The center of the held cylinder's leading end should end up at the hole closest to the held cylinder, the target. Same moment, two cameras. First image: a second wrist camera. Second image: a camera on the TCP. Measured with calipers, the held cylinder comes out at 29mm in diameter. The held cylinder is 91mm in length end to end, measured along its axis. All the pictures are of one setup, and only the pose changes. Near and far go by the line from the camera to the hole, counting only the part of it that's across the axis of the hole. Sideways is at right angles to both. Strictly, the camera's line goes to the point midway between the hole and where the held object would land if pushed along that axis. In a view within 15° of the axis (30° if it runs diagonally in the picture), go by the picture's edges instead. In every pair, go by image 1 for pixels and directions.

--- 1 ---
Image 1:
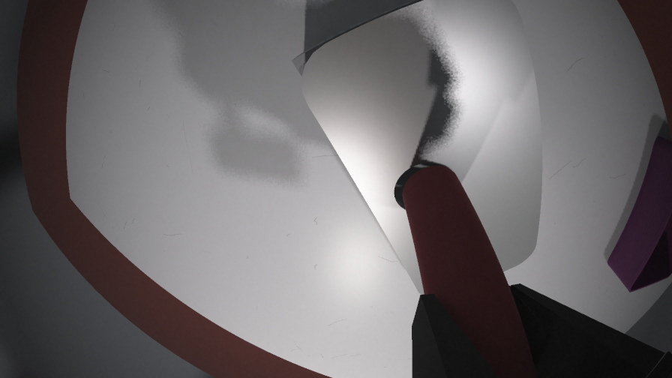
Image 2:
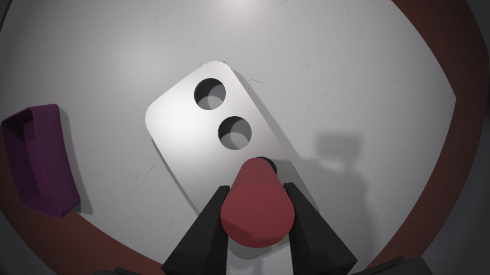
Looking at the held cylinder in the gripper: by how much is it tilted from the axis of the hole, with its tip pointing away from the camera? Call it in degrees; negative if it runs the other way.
-2
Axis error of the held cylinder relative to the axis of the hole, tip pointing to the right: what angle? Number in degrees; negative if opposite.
1

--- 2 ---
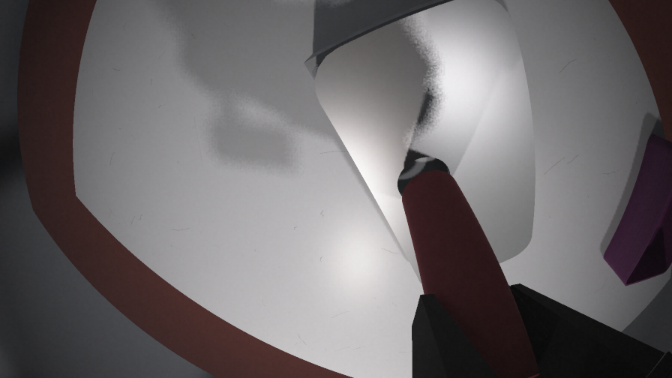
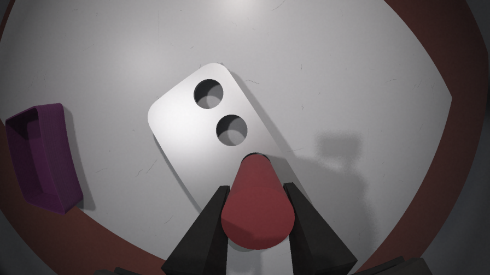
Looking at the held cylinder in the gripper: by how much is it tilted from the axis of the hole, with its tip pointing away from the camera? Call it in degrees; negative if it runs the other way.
0
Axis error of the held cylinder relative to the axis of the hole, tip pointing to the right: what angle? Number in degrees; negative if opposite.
0
